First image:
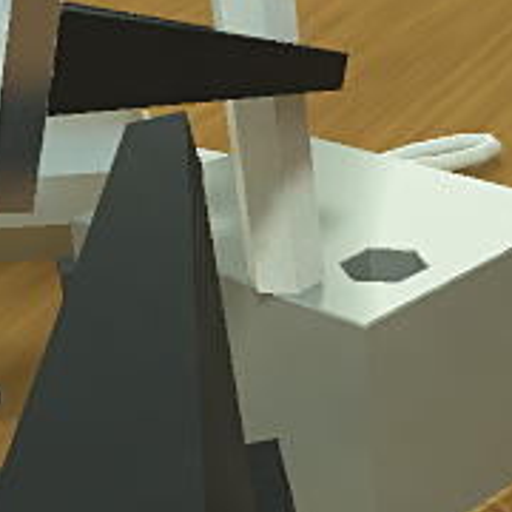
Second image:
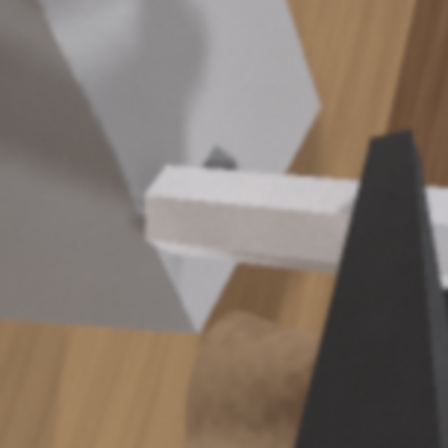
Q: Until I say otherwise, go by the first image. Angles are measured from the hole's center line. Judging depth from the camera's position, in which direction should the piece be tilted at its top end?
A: Away from the camera's position

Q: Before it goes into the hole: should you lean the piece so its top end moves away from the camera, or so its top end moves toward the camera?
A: away

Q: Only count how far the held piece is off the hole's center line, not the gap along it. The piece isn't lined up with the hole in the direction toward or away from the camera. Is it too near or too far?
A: Too near

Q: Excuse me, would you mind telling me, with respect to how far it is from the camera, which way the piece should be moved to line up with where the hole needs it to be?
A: Farther from the camera

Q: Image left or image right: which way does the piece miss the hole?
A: Image left

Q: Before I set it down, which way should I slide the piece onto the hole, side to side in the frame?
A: Right

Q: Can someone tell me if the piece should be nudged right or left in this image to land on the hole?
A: It should be nudged right.

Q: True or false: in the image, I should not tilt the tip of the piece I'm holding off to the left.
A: False

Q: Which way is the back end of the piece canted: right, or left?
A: It's canted left.
